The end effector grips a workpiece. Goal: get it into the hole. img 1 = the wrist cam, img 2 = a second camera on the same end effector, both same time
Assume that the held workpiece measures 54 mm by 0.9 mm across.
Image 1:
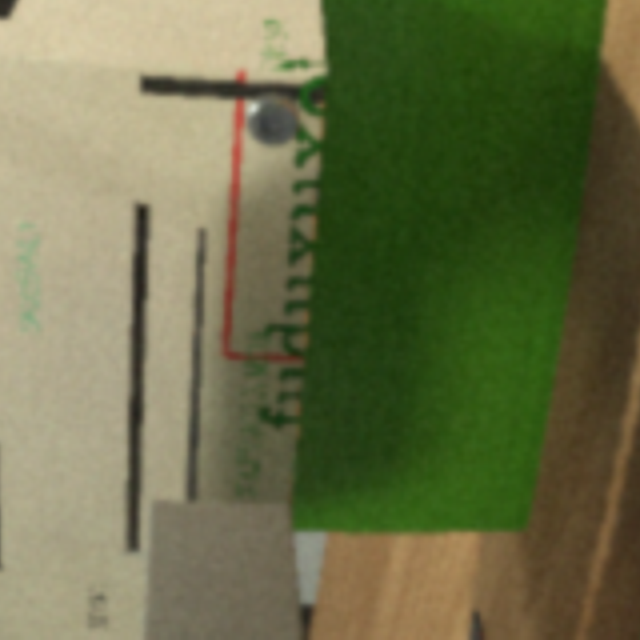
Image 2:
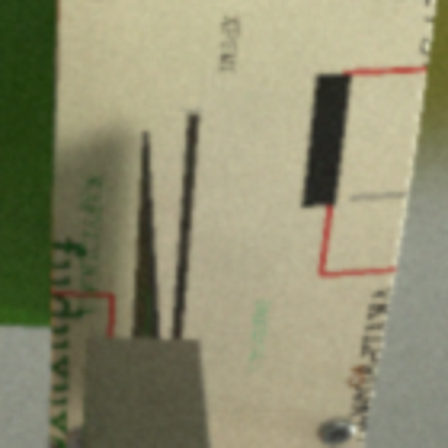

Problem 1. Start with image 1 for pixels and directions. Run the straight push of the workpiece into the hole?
No. Shift the workpiece 6.9 mm to the left and 0.8 mm further from the camera. Then slide it straight in.
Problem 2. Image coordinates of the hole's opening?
[136, 392]
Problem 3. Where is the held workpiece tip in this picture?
[193, 412]
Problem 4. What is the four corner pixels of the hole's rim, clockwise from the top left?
[134, 206], [150, 208], [139, 548], [125, 547]
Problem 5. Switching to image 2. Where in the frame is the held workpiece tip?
[137, 280]
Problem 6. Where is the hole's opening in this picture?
[182, 263]
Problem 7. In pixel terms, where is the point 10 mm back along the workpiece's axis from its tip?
[138, 319]
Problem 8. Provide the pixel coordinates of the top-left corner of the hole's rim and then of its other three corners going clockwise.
[187, 117], [199, 117], [178, 386], [167, 386]
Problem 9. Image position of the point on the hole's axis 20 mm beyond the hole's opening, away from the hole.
[194, 344]
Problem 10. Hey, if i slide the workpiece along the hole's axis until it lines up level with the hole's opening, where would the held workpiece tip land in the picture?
[136, 265]
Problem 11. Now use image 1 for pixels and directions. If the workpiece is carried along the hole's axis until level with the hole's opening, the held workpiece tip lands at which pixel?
[194, 394]
